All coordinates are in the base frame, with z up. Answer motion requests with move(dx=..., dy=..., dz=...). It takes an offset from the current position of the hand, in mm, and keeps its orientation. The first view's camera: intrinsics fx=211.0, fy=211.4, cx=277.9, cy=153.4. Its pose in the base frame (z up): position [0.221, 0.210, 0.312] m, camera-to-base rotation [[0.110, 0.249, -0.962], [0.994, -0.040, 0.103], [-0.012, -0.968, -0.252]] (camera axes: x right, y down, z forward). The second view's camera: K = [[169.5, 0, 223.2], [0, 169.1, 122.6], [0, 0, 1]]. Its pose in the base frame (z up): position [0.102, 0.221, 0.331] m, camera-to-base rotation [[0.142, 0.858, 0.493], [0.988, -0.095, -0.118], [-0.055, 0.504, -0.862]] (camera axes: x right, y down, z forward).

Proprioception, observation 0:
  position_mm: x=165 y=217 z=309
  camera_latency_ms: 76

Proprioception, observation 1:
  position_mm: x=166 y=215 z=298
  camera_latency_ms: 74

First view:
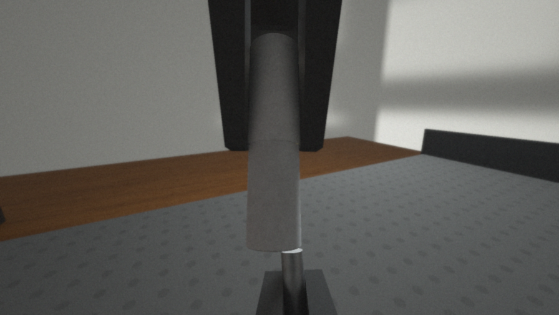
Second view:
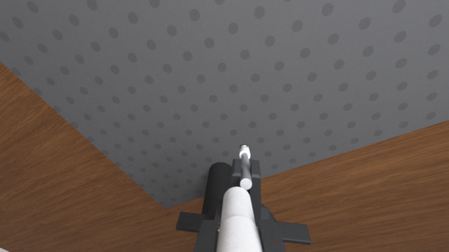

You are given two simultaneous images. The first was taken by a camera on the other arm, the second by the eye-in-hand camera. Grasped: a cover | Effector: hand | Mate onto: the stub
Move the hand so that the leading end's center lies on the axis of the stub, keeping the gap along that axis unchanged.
move(dx=-6, dy=5, dz=-3)
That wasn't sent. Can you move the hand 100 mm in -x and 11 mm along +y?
move(dx=-100, dy=11, dz=0)
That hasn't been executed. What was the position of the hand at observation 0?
x=165 y=217 z=309
